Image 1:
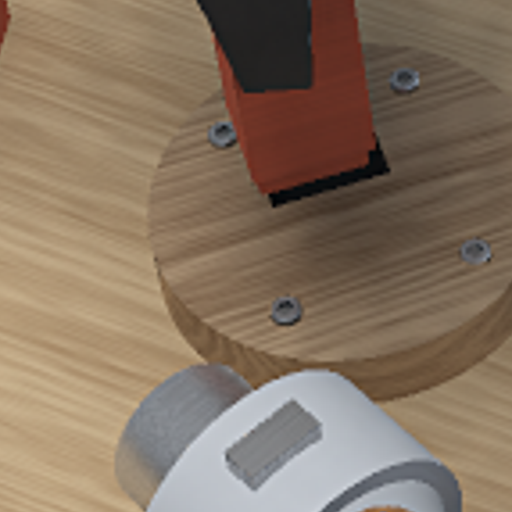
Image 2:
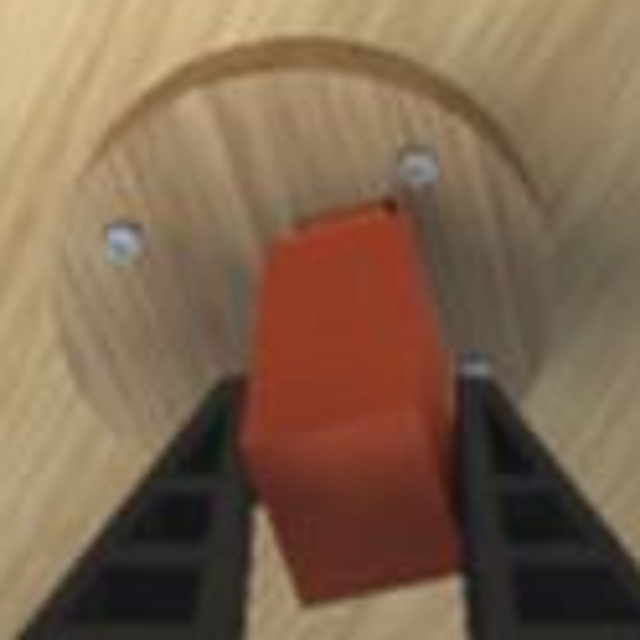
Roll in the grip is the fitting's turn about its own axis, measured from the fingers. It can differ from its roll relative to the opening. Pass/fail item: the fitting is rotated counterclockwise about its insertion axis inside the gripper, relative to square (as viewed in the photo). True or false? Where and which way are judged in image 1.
True

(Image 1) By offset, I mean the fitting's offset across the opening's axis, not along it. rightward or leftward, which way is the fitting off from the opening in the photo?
leftward

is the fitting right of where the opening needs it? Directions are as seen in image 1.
no

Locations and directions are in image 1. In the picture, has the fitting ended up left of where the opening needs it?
Yes
